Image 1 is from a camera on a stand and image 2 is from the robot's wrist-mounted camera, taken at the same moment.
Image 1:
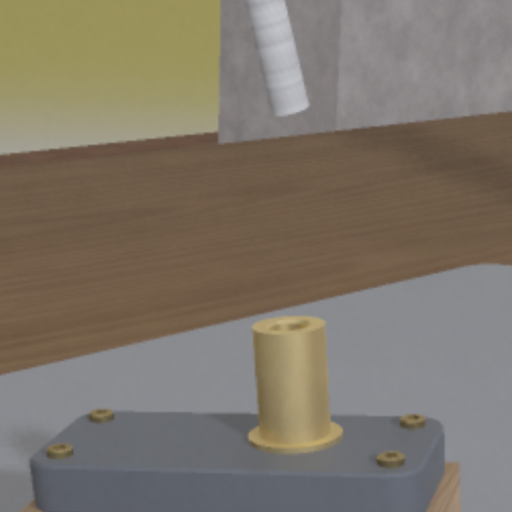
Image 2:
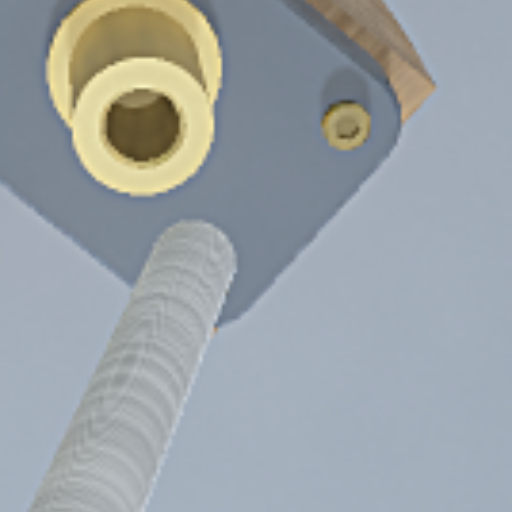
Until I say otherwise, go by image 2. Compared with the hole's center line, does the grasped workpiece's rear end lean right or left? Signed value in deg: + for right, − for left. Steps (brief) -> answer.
Tip at (193, 260)
30 mm back along its center line: (130, 409)
If it were straight, that would be at (221, 414)
The difference has a component of 89.5 px left
At about 15.6 px/mm, that's 89.5 / 15.6 = 5.7 mm
Its rear end leans asin(5.7 / 30) = 11° that way, so its tip points right
Answer: -11
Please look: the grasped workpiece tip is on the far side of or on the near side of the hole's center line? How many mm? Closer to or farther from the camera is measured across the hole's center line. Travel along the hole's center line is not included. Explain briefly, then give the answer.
Image 2: tip at (193, 260), hole at (142, 126)
Image 1: tip at (289, 110), hole at (288, 324)
Let g be the gap along the axis, d the offset away from image 2's camera, and s the offset to the right in image 2
s ≈ 2.3 mm
In image 2 it looks 10.4 mm out along the axis: 0.28 g + 0.96 d - 0.02 s = 10.4
In image 1 it looks 33.8 mm out along the axis: 0.97 g - 0.2 d + 0.14 s = 33.8
Solving: g = 34.7 mm, d = 0.8 mm
Answer: 0.8 mm to the far side
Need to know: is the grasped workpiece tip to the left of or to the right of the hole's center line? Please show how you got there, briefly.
Tip at (193, 260), hole at (142, 126)
Gap along the axis ≈ 34.7 mm
Pushed straight in, it lands at (170, 131)
Its miss has a component of 26.4 px right
Scale that way ≈ 11.47 px/mm
Offset = 26.4 / 11.47 = 2.3 mm
Answer: Right
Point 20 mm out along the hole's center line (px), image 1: (281, 204)
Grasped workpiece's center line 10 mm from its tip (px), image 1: (274, 46)
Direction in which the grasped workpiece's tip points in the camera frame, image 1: [0.24, 0.86, 0.46]
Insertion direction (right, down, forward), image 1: [0.06, 0.92, 0.39]
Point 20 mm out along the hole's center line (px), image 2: (153, 196)
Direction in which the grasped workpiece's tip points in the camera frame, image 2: [0.24, -0.33, 0.91]
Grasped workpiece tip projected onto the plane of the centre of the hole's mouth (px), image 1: (302, 323)
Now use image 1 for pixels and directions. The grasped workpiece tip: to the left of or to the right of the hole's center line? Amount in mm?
2.3 mm right
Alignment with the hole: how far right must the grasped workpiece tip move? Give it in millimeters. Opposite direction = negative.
-2.3
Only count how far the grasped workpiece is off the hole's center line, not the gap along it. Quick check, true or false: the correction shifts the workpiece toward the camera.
True
